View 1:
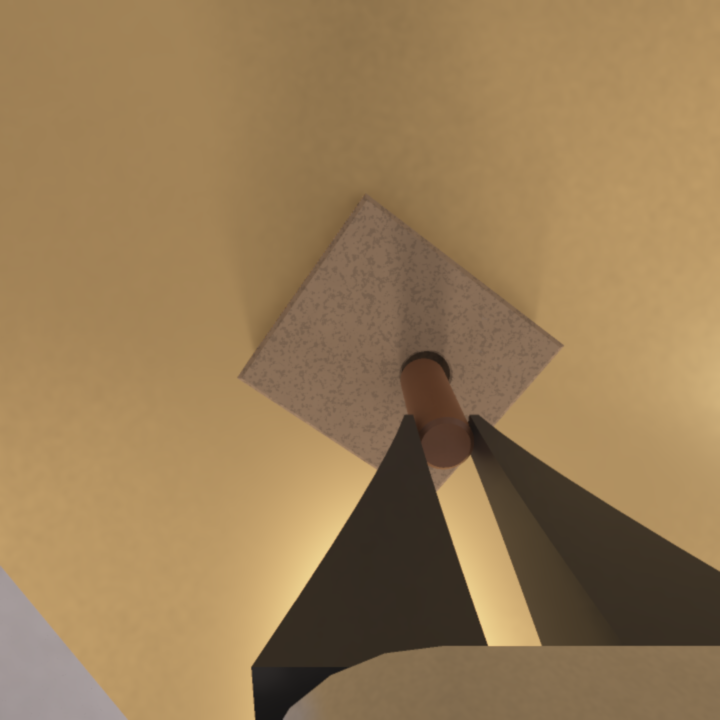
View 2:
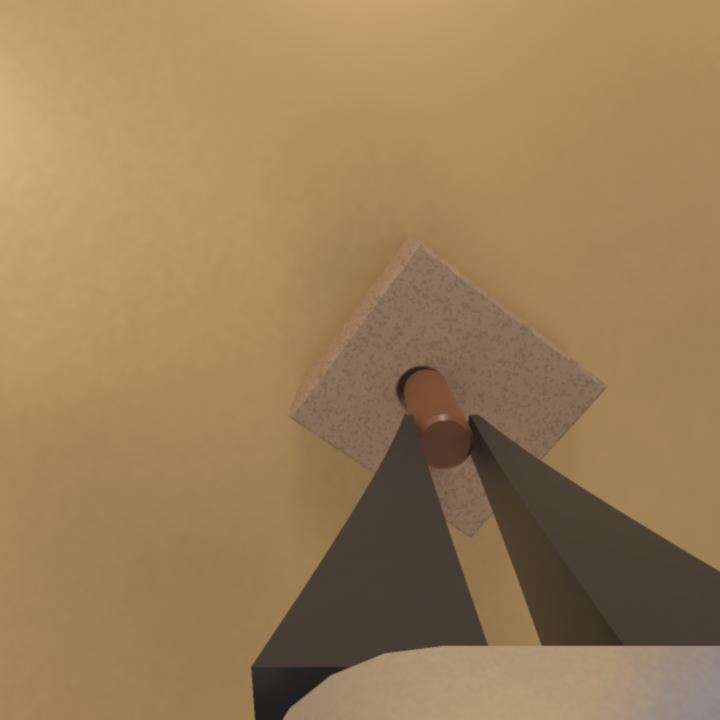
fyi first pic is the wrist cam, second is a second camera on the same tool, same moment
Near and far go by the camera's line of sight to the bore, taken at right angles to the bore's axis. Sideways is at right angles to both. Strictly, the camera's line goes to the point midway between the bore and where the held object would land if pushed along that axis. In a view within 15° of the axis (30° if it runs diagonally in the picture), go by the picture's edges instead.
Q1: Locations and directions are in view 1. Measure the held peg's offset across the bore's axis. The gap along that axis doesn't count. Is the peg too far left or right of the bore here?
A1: left

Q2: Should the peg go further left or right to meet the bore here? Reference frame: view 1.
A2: right

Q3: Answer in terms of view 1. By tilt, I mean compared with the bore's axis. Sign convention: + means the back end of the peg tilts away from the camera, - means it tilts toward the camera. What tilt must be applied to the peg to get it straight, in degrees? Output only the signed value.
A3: -2

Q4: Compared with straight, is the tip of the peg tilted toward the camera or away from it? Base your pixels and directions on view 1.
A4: The tip is tilted 2° toward the camera.
